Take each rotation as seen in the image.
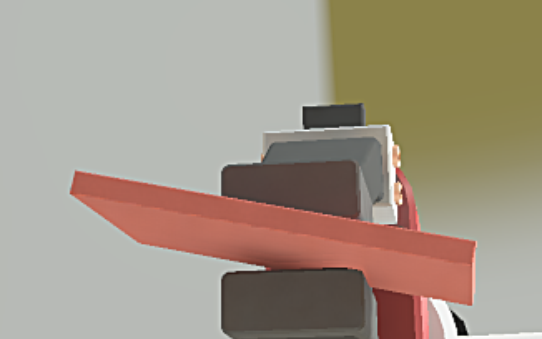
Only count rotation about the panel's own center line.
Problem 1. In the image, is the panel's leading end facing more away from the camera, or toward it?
toward
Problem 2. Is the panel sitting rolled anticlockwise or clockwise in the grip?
clockwise
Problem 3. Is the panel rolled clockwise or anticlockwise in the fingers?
clockwise
